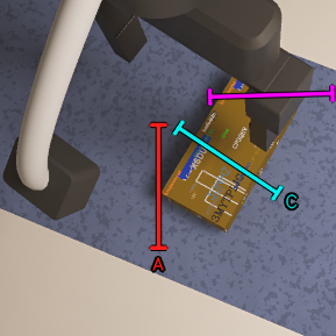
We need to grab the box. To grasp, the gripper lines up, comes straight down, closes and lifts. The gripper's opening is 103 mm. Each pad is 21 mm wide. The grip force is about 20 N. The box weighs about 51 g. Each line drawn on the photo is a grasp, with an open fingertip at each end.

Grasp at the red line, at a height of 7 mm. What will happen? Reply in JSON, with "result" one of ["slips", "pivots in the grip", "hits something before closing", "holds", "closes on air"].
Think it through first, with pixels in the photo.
Open fingertips: (158, 124) and (158, 247)
Way in: clear.
The fingers overlap it by 23 mm from their tips.
They meet a corner or a slope.
That's too steep for friction to hold.
Answer: {"result": "slips"}
